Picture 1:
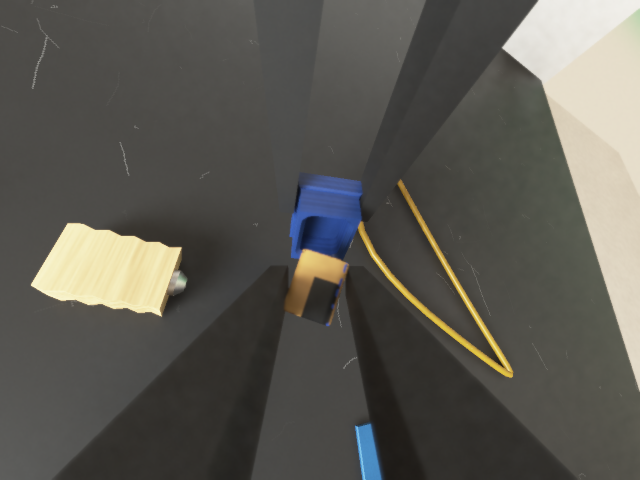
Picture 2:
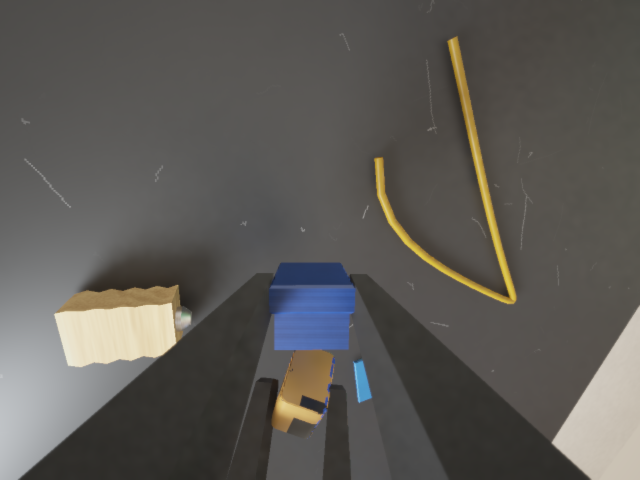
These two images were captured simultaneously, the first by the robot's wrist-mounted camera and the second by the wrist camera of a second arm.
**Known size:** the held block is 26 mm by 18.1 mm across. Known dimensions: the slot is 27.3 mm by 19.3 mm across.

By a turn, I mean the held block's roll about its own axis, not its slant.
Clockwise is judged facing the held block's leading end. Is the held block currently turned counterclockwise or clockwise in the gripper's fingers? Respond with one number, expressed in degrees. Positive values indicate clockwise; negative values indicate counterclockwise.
4
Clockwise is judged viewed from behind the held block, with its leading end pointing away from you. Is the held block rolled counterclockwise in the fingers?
Yes
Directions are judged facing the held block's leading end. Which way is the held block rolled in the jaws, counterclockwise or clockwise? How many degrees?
Clockwise, 4°
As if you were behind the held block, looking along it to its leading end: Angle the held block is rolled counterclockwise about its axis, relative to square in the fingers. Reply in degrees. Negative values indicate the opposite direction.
4
